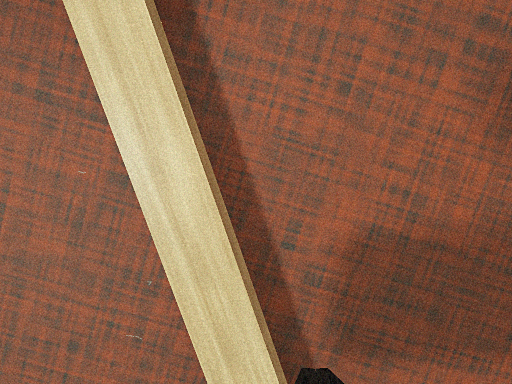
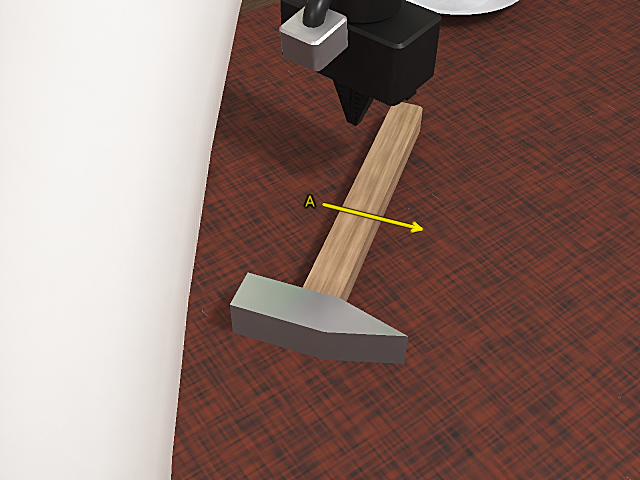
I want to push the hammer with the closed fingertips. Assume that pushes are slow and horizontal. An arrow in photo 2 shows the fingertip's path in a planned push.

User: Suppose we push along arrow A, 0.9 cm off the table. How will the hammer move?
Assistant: It slides, and turns clockwise by about 30° (seen from above).
